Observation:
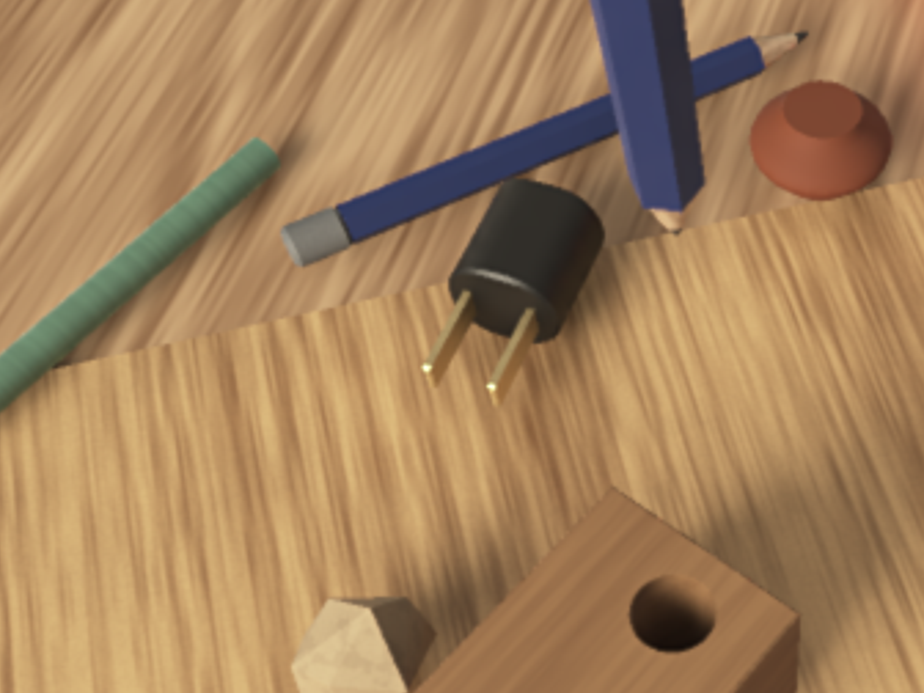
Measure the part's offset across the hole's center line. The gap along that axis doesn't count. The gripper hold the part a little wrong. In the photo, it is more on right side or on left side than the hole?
Right side
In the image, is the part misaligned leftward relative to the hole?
No
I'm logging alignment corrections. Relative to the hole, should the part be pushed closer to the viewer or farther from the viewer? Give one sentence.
It should be pushed closer to the viewer.
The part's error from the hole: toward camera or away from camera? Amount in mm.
Away from camera, 17.4 mm.
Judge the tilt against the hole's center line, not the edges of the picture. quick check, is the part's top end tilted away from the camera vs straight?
no
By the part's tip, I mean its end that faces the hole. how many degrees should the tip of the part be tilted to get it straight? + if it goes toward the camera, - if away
+15°
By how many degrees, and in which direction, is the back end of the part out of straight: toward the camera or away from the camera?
15°, toward the camera
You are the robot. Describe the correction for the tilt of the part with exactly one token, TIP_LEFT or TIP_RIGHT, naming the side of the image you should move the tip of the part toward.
TIP_LEFT
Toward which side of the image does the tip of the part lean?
Right
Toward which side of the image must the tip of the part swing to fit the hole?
Left
